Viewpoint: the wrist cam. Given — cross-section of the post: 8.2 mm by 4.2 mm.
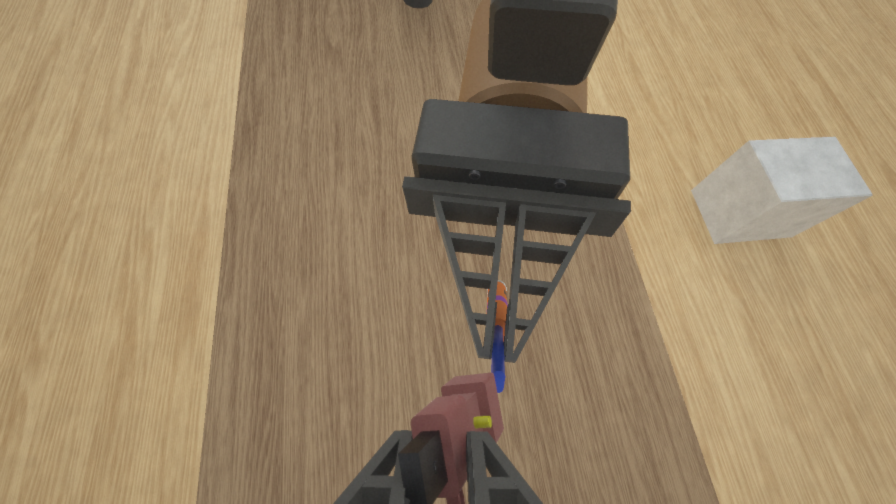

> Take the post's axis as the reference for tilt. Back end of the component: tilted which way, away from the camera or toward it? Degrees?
Toward the camera, 14°
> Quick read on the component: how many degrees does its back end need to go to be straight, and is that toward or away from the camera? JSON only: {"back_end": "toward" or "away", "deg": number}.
{"back_end": "away", "deg": 14}
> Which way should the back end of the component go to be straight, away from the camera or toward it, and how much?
Away from the camera, 14 degrees.
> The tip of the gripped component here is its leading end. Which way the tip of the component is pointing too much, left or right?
It points too much to the right.
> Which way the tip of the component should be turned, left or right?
It should be turned to the left.
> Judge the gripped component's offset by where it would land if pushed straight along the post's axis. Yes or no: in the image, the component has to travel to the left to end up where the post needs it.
No
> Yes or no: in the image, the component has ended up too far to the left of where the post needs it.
Yes
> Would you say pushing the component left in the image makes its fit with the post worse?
Yes
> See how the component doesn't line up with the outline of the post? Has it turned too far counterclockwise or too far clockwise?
counterclockwise
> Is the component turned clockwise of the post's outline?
No.
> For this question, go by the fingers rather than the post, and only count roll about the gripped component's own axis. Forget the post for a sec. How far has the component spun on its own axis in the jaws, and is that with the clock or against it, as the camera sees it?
12 degrees against the clock
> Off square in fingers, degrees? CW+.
-12°
